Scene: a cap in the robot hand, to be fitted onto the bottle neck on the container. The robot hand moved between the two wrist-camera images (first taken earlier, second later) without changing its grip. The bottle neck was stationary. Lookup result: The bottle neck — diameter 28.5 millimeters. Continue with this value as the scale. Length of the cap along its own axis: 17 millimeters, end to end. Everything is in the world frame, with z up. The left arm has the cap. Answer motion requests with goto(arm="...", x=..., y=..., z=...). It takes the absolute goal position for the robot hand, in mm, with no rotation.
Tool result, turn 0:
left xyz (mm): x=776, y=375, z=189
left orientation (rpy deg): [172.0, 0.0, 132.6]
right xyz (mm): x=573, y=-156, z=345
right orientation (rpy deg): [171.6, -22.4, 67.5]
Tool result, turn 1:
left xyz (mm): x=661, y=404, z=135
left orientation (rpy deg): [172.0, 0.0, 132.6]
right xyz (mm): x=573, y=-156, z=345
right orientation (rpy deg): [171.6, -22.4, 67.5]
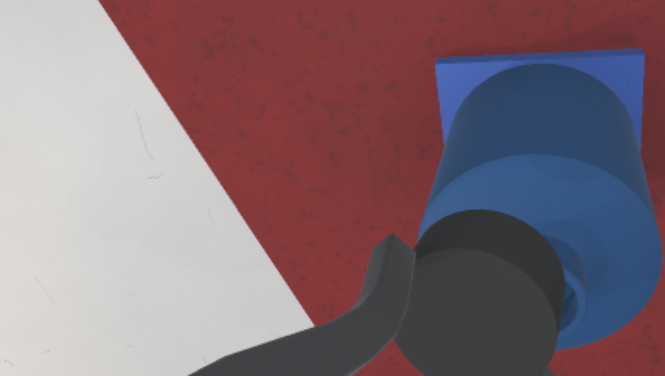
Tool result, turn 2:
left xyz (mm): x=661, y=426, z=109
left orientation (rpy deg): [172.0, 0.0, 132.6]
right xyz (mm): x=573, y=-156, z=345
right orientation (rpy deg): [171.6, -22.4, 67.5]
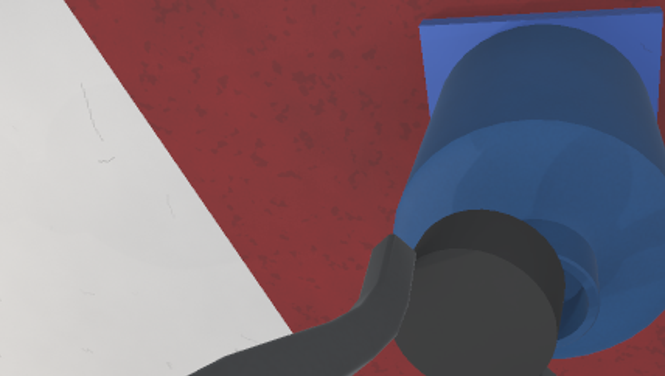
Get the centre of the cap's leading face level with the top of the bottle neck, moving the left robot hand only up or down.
goto(arm="left", x=661, y=426, z=106)
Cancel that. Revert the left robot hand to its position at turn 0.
goto(arm="left", x=776, y=375, z=189)
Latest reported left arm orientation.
[172.0, 0.0, 132.6]
